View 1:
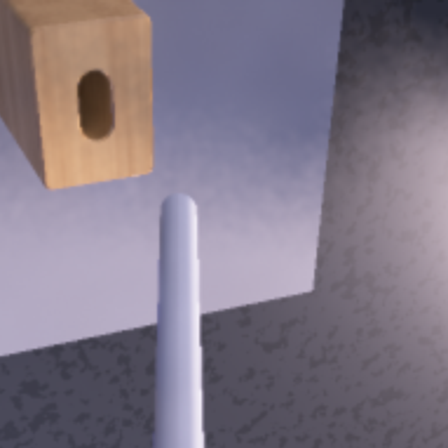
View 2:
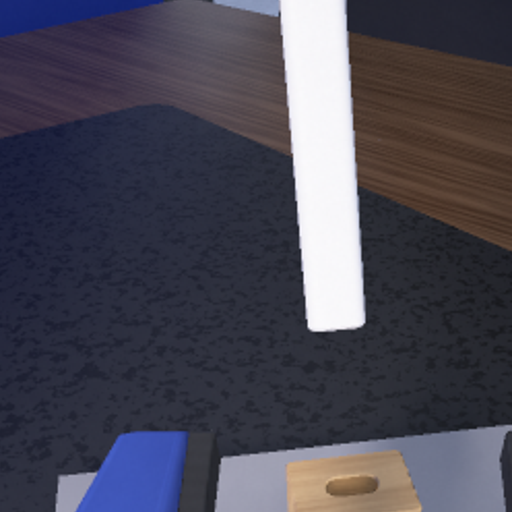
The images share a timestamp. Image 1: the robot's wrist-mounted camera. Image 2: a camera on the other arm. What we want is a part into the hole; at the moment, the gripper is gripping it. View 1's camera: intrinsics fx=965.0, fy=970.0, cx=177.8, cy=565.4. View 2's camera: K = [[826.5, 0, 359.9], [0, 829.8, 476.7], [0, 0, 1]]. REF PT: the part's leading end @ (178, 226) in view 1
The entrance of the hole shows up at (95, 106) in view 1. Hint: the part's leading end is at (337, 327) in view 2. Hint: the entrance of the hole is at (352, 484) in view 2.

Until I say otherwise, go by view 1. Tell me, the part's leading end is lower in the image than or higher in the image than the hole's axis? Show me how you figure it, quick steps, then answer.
Leading end at (178, 226), hole at (95, 106)
Gap along the axis ≈ 30.3 mm
Pushed straight in, it lands at (98, 126)
Its miss has a component of 20.0 px toward the bottom of the picture
Scale that way ≈ 7.75 px/mm
Offset = 20.0 / 7.75 = 2.6 mm
Answer: lower

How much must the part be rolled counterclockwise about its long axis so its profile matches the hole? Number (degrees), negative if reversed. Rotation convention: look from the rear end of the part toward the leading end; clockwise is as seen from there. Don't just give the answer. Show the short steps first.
Across its leading end, its midline runs from (164, 226) to (191, 226)
Matched to the hole, that would run from (164, 226) to (191, 226)
So it's rolled about 0°
Answer: 0

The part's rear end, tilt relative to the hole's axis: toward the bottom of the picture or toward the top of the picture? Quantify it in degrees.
down, 1°

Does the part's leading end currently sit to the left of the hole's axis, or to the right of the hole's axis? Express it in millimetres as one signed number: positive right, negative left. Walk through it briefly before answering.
Leading end at (178, 226), hole at (95, 106)
Gap along the axis ≈ 30.3 mm
Pushed straight in, it lands at (98, 126)
Its miss has a component of 1.1 px right
Scale that way ≈ 7.23 px/mm
Offset = 1.1 / 7.23 = 0.2 mm
Answer: +0.2

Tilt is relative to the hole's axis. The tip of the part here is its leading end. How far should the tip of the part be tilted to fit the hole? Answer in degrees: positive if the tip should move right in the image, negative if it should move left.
-21°
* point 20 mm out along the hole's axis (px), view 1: (146, 167)
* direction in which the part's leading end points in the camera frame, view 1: [0.00, -0.73, 0.69]
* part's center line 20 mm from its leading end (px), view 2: (325, 179)
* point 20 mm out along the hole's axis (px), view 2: (353, 385)
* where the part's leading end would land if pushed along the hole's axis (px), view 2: (337, 487)
